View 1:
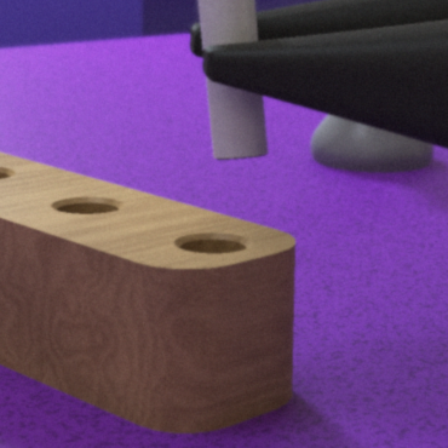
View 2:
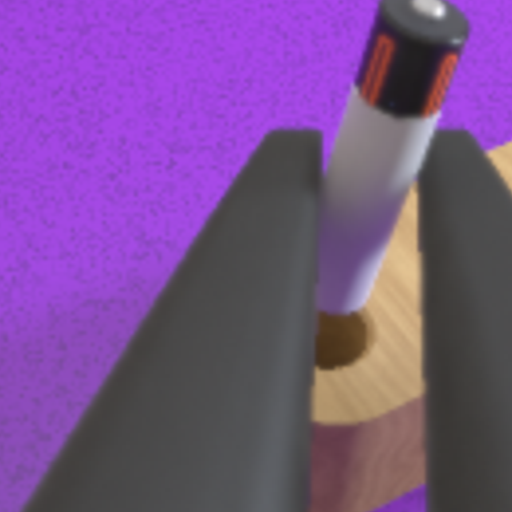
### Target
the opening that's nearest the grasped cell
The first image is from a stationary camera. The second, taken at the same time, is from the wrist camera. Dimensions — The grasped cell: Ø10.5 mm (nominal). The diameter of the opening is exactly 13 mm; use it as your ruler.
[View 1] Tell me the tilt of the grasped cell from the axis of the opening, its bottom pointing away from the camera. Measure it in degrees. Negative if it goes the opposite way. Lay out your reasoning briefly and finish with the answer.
Bottom at (241, 157)
20 mm back along its center line: (231, 52)
If it were straight, that would be at (242, 52)
The difference has a component of 2.2 px further from the camera
At about 0.72 px/mm, that's 2.2 / 0.72 = 3.1 mm
Its top leans asin(3.1 / 20) = 9° that way, so its bottom points nearer to the camera
Final answer: -9
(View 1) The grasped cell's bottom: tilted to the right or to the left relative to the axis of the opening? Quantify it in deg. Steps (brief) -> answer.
Bottom at (241, 157)
20 mm back along its center line: (231, 52)
If it were straight, that would be at (242, 52)
The difference has a component of 11.0 px to the left
At about 5.34 px/mm, that's 11.0 / 5.34 = 2.1 mm
Its top leans asin(2.1 / 20) = 6° that way, so its bottom points to the right
Final answer: 6° right
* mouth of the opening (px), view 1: (213, 242)
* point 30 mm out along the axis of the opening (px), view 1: (213, 89)
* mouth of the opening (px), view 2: (325, 330)
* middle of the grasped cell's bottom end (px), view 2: (330, 285)
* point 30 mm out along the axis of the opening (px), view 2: (340, 190)
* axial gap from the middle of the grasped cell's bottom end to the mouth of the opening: 17.0 mm
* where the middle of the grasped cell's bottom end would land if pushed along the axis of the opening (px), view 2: (322, 358)
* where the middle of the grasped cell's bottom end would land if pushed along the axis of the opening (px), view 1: (240, 242)
